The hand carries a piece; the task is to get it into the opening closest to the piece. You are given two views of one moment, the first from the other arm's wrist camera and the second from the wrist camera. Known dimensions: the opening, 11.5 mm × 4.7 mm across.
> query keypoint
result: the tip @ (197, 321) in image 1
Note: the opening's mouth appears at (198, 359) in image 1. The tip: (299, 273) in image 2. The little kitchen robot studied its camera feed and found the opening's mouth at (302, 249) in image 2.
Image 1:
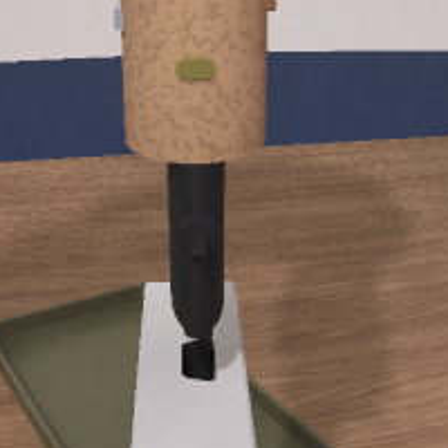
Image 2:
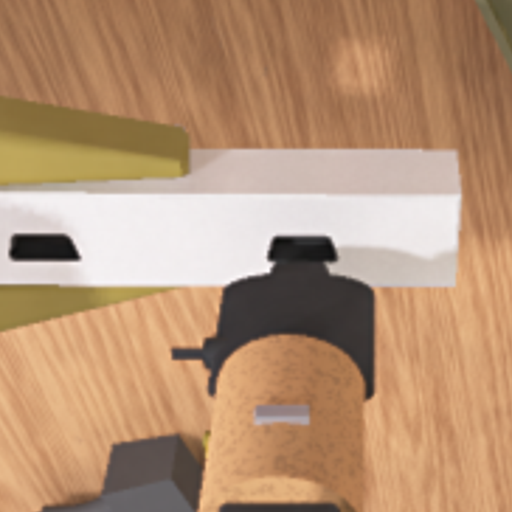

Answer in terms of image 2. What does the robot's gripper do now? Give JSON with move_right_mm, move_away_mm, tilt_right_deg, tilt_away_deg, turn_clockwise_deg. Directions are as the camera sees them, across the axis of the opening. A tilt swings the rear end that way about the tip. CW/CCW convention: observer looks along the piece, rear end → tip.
{"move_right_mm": 0.1, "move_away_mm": 0.0, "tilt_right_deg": 0, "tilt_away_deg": 0, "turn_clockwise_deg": 0}

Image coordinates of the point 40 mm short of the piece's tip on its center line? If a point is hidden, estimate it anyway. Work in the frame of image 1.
(194, 70)

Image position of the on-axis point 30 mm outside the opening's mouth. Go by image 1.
(196, 188)

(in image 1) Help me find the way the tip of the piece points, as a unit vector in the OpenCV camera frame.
[0.00, 0.94, 0.34]

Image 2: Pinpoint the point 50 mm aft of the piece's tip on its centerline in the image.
(284, 483)

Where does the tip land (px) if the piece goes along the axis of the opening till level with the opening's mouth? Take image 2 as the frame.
(301, 249)

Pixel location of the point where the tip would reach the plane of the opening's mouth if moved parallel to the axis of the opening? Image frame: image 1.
(198, 359)
